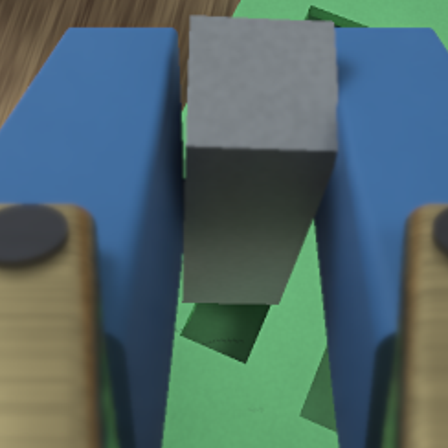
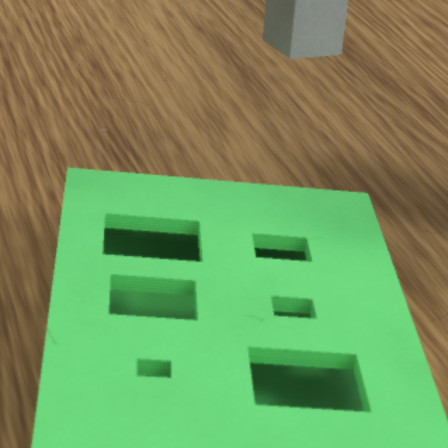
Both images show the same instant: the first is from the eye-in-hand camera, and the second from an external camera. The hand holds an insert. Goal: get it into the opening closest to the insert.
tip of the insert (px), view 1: (231, 257)
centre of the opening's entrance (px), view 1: (227, 317)
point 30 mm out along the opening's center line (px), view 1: (230, 255)
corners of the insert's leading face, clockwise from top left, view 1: (185, 212), (277, 214), (278, 304), (182, 302)
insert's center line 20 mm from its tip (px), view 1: (244, 186)
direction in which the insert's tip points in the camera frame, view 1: [-0.08, 0.42, 0.91]
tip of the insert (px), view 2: (301, 47)
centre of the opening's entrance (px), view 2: (281, 247)
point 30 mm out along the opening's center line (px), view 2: (302, 97)
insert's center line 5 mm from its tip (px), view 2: (304, 19)
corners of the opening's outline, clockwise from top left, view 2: (251, 233), (306, 237), (312, 261), (255, 257)
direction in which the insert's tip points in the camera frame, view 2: [-0.09, 0.83, 0.55]
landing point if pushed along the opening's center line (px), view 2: (275, 240)
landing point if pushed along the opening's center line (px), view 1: (226, 336)
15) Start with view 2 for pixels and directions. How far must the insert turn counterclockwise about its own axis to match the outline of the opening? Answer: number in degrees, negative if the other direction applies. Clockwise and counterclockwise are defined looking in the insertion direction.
-23
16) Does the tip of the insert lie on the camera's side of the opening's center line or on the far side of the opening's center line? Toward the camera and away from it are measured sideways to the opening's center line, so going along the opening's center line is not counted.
far side
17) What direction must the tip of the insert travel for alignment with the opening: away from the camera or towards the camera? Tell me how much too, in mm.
2.6 mm towards
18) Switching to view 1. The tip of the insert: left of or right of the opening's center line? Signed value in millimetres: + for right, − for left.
-0.1
